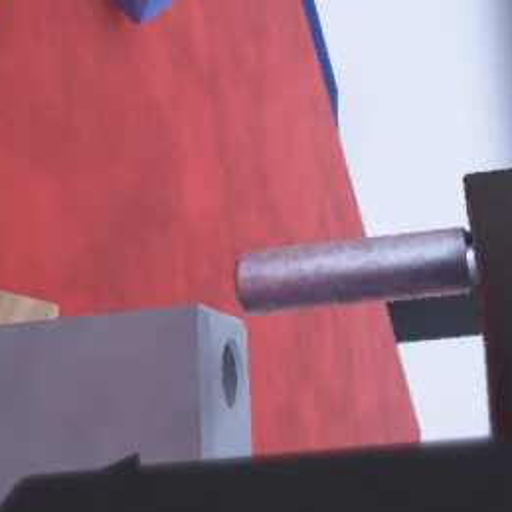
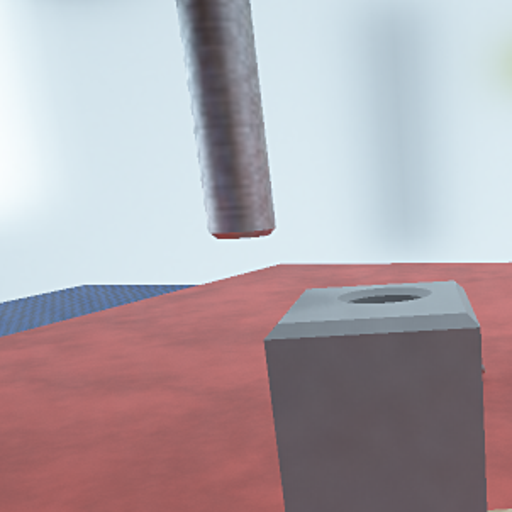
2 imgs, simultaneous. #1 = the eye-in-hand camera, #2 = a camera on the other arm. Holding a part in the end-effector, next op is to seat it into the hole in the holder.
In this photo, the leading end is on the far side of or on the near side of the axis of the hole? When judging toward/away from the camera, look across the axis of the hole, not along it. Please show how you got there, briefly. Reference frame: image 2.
Image 2: leading end at (243, 236), hole at (384, 294)
Image 1: leading end at (241, 284), hole at (233, 375)
Let g be the gap along the axis, d the offset away from image 2's camera, and s the offset to the right in image 2
s ≈ -24.3 mm
In image 2 it looks 12.7 mm out along the axis: 0.99 g + 0.16 d + 0.01 s = 12.7
In image 1 it looks -17.1 mm across the axis (down is positive): -1.0 d - 0.07 s = -17.1
Solving: g = 10.0 mm, d = 18.8 mm
=> far side
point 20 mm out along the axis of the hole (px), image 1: (321, 367)
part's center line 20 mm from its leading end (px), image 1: (342, 273)
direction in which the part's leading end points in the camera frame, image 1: [-0.99, 0.12, 0.11]
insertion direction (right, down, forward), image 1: [-0.99, 0.12, 0.11]
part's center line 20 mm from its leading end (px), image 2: (229, 124)
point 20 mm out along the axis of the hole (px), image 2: (376, 176)
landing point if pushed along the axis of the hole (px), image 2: (250, 289)
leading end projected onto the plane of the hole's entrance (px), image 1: (190, 289)
